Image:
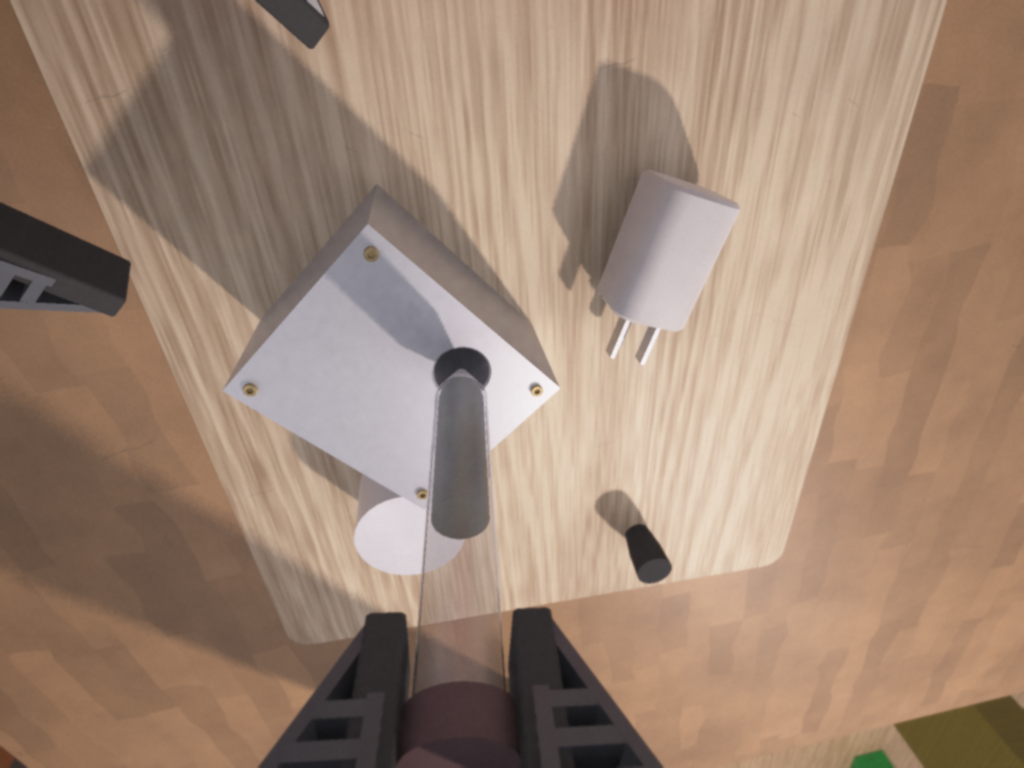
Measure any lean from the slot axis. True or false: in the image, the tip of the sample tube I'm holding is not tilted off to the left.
True
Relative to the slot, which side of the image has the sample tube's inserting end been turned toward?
Right
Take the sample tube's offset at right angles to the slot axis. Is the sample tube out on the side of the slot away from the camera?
No
